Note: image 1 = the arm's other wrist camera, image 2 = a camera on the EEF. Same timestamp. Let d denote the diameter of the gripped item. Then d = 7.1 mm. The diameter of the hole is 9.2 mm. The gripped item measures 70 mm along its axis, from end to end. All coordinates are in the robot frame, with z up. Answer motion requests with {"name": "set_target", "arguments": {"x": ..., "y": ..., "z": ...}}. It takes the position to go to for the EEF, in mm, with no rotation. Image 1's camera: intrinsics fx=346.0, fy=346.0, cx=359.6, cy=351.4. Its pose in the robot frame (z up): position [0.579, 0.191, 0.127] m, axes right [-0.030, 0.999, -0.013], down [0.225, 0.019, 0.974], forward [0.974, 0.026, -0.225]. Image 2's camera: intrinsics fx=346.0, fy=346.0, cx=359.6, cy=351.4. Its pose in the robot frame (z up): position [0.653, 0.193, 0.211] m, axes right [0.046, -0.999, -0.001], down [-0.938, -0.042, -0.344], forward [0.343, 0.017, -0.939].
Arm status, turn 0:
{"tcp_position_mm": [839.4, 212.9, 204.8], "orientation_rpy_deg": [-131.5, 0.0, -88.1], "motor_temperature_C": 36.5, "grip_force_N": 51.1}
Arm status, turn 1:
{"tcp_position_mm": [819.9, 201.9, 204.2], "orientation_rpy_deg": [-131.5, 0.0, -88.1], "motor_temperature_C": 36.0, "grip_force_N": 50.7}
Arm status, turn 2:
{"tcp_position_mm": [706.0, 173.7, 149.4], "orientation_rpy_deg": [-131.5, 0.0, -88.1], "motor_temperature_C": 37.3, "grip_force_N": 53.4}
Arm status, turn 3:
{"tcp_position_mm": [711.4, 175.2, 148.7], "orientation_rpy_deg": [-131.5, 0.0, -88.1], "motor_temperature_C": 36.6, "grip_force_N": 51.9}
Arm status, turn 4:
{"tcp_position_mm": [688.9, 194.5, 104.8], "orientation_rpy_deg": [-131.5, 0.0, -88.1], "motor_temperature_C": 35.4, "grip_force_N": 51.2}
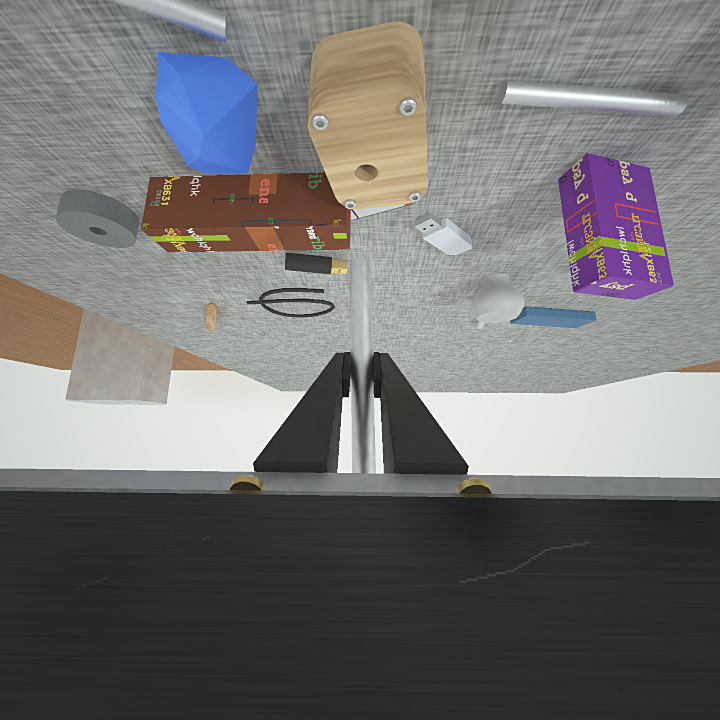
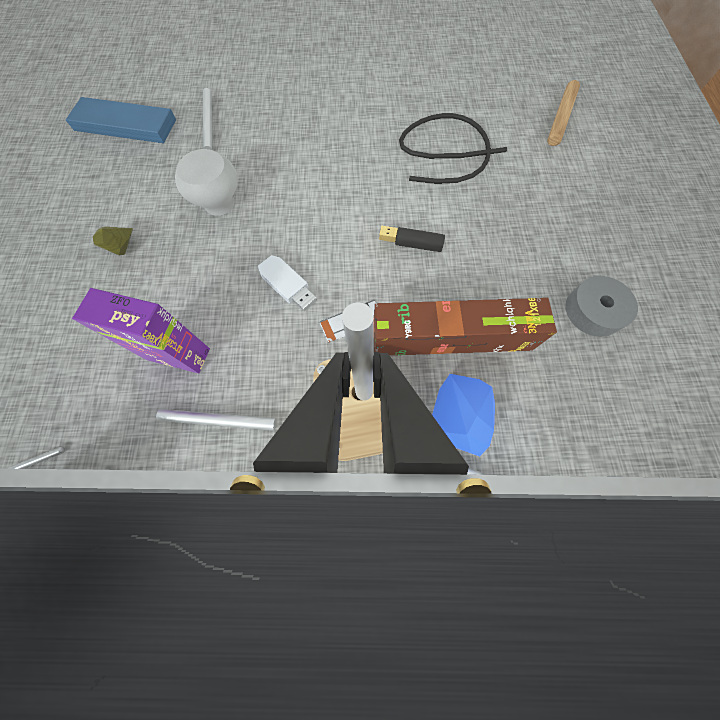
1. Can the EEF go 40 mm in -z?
{"name": "set_target", "arguments": {"x": 688.9, "y": 194.5, "z": 64.8}}
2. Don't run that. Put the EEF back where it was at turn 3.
{"name": "set_target", "arguments": {"x": 711.4, "y": 175.2, "z": 148.7}}
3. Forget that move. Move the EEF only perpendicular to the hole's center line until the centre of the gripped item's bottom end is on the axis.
{"name": "set_target", "arguments": {"x": 699.5, "y": 196.9, "z": 104.8}}
